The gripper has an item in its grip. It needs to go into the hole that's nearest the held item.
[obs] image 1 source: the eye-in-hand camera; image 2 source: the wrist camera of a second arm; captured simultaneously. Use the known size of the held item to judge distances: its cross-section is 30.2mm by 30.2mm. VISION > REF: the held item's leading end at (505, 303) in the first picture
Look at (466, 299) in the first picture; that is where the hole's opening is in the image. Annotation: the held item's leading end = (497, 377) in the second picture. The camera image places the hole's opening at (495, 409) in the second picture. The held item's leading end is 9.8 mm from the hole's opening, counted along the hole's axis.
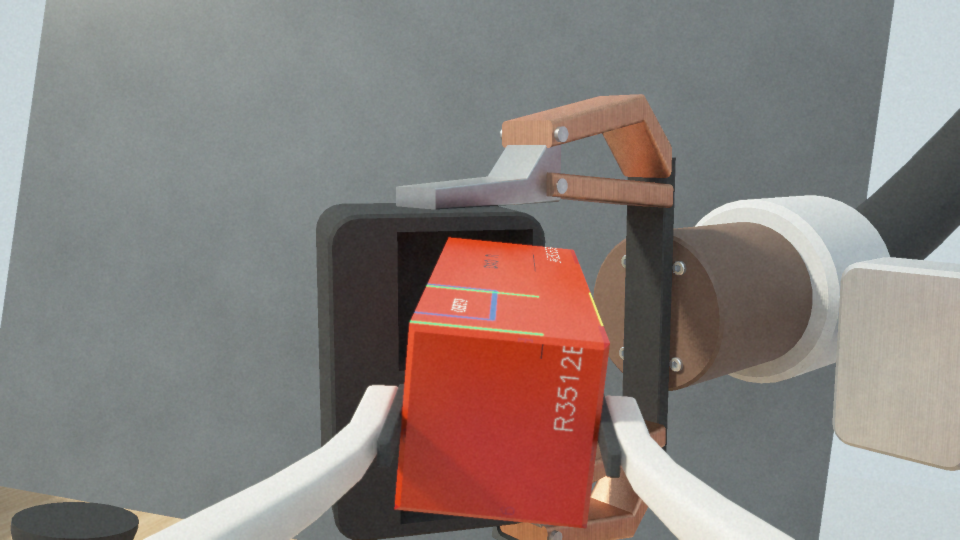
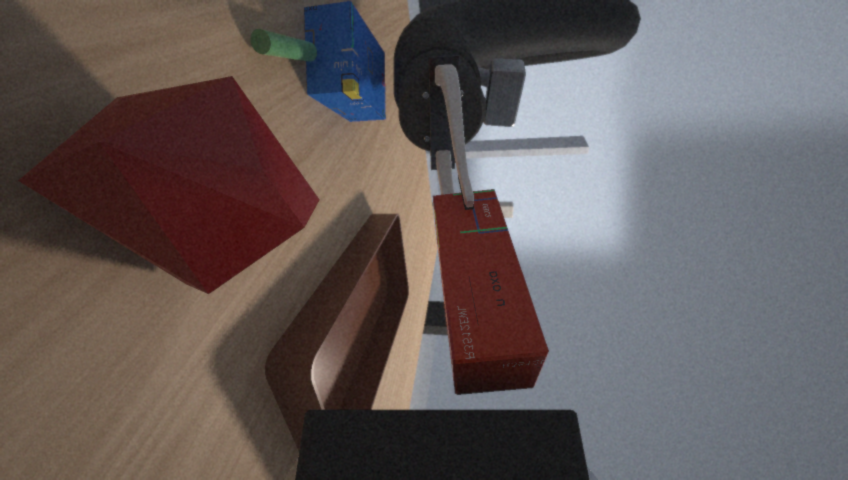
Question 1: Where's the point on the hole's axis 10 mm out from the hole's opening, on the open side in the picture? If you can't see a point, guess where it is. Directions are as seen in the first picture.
(476, 306)
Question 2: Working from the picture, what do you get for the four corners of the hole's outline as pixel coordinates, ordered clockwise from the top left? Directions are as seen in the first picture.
(397, 232), (533, 229), (531, 362), (398, 371)
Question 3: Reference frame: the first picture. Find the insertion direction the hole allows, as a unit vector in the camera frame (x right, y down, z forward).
[-0.26, -0.13, 0.96]
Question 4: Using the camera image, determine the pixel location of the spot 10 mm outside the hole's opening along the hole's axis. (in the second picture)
(492, 378)
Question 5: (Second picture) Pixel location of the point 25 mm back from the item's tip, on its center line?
(484, 313)
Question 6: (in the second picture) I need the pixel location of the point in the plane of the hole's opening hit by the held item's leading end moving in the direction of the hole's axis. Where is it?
(500, 409)
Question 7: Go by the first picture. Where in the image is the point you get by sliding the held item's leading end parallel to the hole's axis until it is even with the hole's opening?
(494, 297)
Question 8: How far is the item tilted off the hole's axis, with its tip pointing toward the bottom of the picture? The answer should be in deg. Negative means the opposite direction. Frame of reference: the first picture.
-3
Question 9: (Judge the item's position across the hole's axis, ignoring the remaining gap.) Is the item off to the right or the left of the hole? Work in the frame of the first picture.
It's off to the right.
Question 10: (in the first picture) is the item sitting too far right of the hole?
yes
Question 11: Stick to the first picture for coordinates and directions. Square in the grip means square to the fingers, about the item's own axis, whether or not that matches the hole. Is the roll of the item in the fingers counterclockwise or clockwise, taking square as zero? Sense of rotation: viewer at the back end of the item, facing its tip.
clockwise
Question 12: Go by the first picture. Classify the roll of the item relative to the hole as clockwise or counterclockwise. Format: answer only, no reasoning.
clockwise
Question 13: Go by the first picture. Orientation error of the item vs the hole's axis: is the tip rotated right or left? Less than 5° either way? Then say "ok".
right
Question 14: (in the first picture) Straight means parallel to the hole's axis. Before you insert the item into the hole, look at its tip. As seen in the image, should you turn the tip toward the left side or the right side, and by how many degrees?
The left side, 16 degrees
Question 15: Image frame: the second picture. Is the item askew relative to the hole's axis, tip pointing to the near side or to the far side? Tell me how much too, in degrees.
16° to the near side
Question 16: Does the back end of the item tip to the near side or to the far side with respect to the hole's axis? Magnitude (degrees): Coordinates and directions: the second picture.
16° to the far side
